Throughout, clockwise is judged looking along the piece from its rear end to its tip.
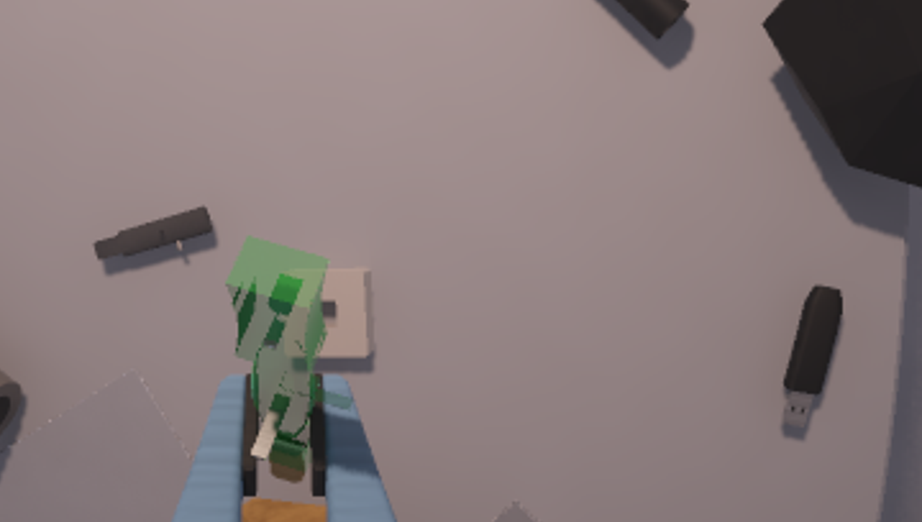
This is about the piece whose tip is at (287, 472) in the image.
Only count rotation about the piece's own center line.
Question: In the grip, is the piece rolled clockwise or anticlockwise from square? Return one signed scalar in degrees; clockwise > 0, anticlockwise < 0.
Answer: 20
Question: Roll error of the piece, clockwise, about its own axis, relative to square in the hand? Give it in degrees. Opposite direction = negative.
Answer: 20
